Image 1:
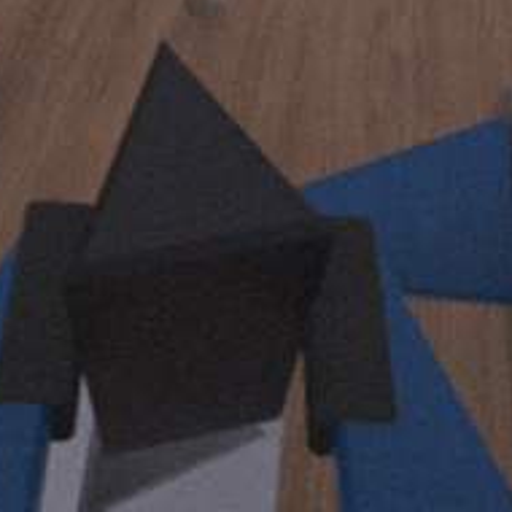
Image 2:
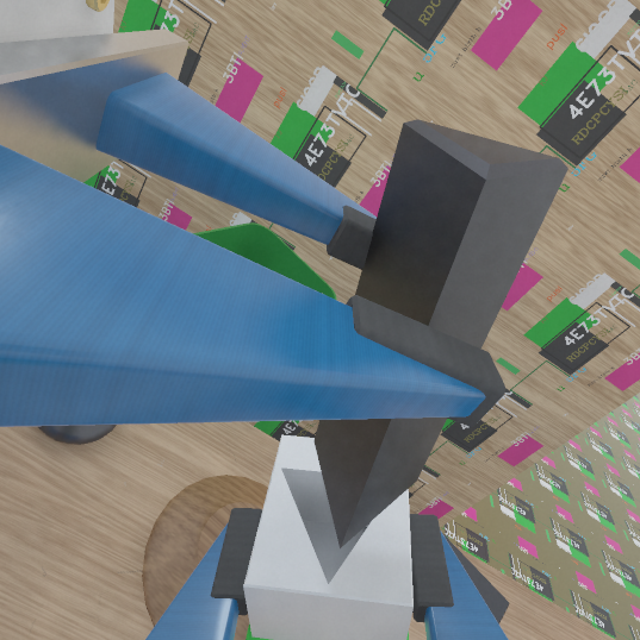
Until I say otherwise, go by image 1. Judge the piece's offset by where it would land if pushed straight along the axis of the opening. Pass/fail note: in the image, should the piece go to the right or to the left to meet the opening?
To the left

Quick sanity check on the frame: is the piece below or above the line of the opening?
Above

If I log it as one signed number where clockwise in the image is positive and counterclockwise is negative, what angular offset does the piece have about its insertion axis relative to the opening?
10°

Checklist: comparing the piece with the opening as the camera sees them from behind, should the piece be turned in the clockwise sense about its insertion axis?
No

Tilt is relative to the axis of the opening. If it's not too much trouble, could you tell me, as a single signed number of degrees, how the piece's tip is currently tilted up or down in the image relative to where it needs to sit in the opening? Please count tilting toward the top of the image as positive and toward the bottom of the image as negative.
-11°

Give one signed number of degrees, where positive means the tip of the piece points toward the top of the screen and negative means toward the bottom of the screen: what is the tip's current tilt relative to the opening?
-11
